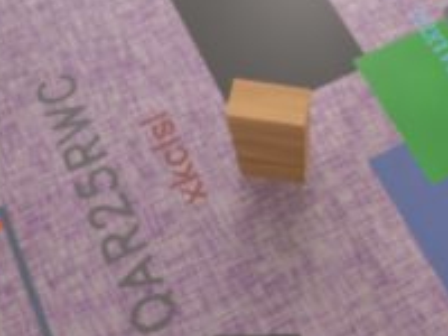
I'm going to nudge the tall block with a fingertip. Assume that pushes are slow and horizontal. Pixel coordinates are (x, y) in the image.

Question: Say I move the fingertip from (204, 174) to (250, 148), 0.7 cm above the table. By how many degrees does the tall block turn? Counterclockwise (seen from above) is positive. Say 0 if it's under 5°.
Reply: -18
